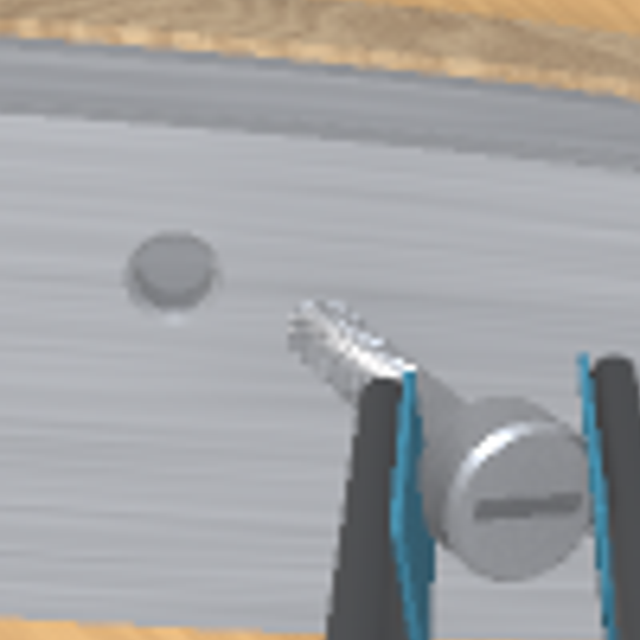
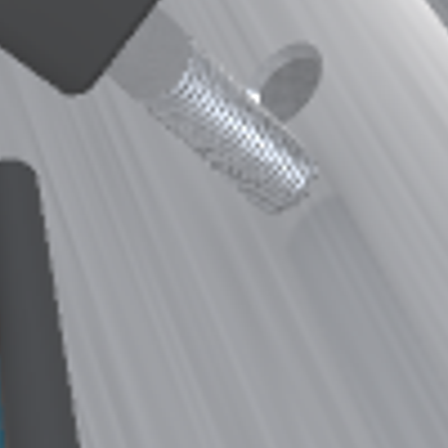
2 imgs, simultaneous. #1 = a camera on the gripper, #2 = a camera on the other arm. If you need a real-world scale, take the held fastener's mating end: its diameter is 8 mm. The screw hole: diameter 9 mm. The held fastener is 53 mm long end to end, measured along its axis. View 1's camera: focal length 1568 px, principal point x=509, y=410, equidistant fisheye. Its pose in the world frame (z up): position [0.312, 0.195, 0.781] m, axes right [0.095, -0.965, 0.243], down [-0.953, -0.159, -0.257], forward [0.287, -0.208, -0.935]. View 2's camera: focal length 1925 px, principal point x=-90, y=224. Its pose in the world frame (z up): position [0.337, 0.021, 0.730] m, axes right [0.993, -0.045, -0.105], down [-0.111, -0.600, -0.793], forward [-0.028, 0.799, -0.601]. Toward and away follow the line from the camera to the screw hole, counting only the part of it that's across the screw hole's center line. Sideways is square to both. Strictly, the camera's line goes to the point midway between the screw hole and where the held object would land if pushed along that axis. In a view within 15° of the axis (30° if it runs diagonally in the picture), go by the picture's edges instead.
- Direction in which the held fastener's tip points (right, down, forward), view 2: [0.58, 0.39, 0.72]
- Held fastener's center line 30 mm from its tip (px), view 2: x=138, y=46
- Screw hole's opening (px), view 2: x=280, y=86
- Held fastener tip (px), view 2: x=282, y=179
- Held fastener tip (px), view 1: x=318, y=329
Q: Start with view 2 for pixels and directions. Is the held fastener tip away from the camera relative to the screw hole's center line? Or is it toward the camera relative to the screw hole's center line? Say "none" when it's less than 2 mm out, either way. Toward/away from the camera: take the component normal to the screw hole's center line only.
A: Toward
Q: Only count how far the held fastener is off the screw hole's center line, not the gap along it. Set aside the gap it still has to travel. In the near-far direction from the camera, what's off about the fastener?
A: It's too near the camera.
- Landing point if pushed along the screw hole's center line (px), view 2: x=303, y=195
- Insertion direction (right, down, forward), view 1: [-0.18, -0.43, 0.88]
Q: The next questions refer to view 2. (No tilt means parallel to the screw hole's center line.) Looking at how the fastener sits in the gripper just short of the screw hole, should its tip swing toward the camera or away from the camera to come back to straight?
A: Its tip should swing 16° toward the camera.
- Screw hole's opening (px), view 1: x=174, y=278
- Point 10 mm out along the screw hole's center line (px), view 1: x=173, y=311
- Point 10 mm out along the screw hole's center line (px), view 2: x=222, y=37
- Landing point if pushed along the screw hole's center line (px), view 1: x=316, y=318
